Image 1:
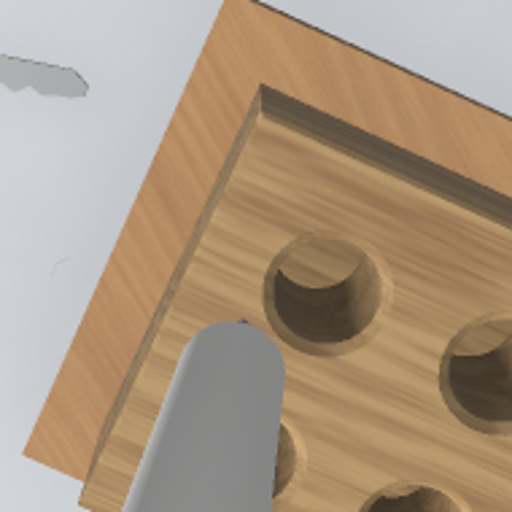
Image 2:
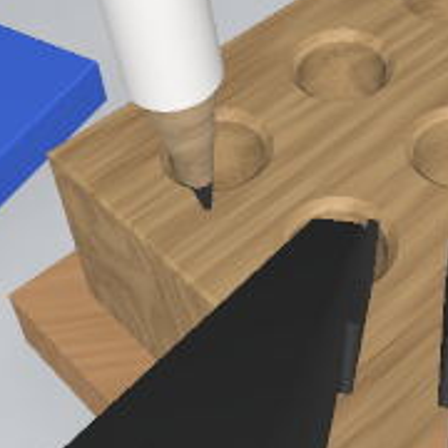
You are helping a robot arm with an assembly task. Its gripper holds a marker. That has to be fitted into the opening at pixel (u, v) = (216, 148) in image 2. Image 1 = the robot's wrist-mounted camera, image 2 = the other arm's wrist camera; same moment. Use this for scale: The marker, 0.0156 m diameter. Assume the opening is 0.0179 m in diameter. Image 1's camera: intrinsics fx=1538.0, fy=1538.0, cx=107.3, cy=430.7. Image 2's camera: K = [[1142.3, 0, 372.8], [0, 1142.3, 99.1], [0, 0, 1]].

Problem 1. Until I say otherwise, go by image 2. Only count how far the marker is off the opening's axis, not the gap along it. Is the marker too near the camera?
Yes
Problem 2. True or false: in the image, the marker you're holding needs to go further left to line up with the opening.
False
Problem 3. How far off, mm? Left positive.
3.4 mm
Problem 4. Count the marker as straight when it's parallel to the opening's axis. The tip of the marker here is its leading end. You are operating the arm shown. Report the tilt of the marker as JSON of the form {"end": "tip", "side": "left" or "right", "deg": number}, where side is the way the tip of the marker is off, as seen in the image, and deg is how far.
{"end": "tip", "side": "right", "deg": 3}
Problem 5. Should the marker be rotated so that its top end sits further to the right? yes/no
yes
